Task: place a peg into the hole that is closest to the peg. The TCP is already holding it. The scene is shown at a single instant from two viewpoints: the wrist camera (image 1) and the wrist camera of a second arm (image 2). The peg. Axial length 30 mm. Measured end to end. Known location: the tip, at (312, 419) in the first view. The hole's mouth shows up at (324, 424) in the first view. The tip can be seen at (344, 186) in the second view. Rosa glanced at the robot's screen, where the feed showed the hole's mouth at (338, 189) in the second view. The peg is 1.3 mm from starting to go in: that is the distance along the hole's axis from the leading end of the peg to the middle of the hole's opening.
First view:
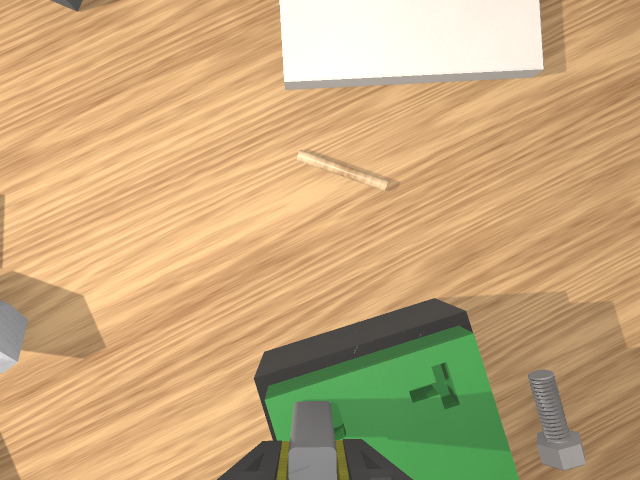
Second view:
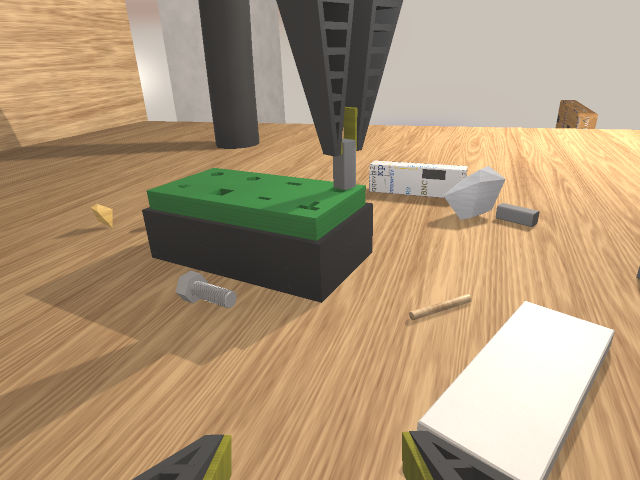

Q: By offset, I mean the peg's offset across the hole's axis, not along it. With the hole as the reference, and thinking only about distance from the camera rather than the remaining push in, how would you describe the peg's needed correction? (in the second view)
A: Closer to the camera

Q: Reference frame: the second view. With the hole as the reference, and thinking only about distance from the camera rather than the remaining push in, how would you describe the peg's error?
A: Further from the camera than the target

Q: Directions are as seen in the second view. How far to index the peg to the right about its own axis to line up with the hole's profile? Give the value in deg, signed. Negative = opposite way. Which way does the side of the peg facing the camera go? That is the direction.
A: 17

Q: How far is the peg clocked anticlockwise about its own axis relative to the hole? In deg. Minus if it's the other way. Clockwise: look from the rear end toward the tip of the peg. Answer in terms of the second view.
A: -17
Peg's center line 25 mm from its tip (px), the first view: (312, 461)
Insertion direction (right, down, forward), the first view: [-0.02, 0.01, 1.00]
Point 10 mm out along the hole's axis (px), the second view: (338, 174)
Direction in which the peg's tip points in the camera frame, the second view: [0.03, 0.92, 0.39]
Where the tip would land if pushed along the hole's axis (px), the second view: (344, 188)
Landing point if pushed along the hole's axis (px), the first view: (312, 418)

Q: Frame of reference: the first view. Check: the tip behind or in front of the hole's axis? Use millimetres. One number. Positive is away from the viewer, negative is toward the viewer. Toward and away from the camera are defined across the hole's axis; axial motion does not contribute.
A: -2.3

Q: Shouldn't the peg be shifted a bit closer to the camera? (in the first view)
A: No
